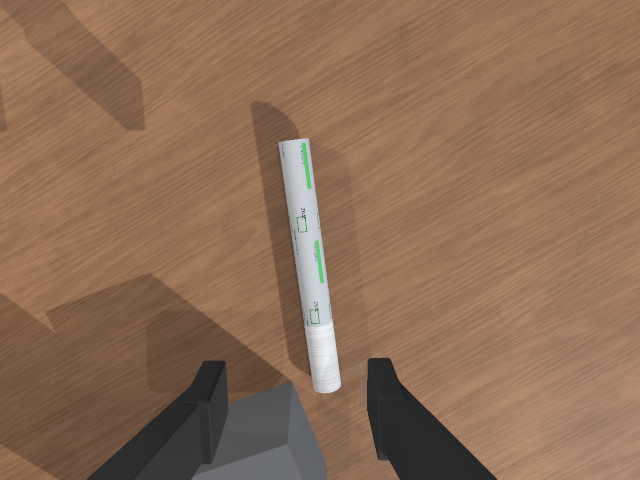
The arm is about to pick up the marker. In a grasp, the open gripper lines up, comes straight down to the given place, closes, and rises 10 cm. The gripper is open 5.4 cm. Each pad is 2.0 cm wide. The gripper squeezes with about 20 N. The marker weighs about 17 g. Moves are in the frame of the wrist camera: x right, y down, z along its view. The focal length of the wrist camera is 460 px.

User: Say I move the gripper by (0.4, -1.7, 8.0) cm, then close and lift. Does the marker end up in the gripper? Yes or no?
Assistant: Yes

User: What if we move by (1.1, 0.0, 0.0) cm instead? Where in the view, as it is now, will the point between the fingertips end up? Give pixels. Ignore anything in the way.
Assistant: (325, 386)

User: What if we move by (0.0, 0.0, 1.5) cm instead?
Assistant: (299, 374)
